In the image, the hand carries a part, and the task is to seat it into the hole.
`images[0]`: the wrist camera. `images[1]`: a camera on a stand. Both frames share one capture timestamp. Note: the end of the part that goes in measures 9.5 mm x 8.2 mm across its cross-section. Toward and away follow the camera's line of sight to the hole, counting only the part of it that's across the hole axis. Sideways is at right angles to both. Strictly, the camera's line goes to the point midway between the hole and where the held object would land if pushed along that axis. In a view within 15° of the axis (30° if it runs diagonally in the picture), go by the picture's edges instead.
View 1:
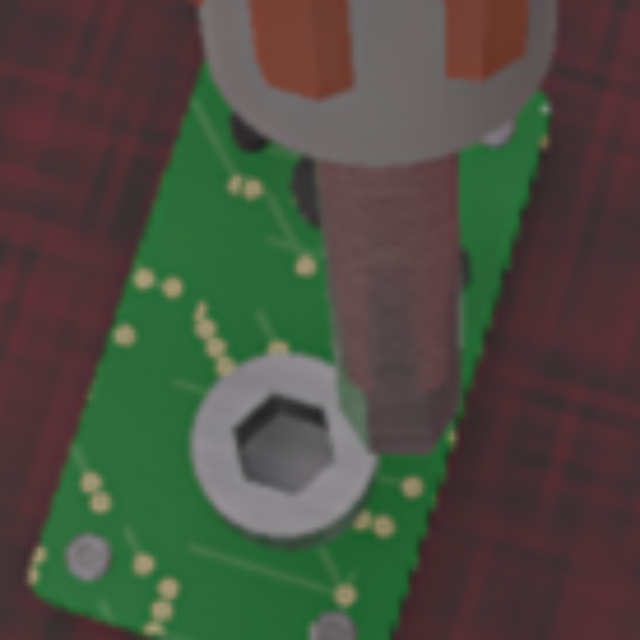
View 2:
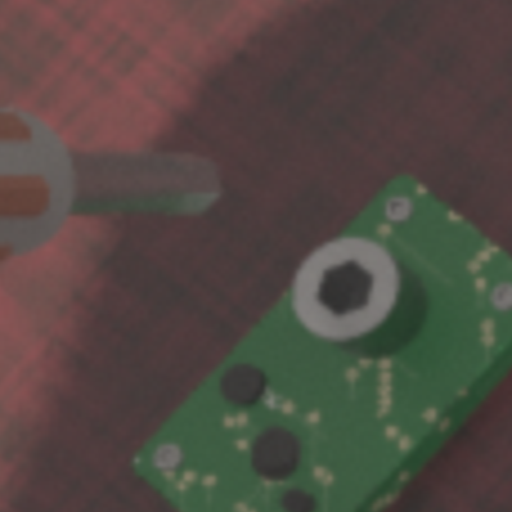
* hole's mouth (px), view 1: [284, 444]
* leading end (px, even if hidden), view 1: [400, 411]
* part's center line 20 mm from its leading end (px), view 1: [392, 268]
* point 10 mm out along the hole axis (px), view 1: [278, 425]
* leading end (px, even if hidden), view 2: [197, 182]
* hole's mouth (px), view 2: [345, 288]
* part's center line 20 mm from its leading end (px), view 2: [118, 182]
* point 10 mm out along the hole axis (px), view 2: [318, 270]
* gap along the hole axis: 34.4 mm
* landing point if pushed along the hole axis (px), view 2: [297, 249]
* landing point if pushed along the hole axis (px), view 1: [397, 477]

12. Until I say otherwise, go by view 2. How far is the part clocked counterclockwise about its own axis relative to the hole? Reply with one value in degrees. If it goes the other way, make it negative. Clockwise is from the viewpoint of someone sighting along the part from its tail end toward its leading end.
+17.5

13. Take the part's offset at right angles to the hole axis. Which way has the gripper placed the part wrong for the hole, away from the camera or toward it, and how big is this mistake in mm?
Away from the camera, 11.2 mm.

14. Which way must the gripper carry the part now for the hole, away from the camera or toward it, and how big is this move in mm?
Toward the camera, 11.2 mm.

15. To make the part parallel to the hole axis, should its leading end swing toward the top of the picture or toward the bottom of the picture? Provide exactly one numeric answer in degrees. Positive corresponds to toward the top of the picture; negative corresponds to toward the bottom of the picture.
-18.8

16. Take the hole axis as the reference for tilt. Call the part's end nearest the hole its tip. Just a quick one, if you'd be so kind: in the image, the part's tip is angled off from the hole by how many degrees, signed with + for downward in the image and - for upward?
-18.8°
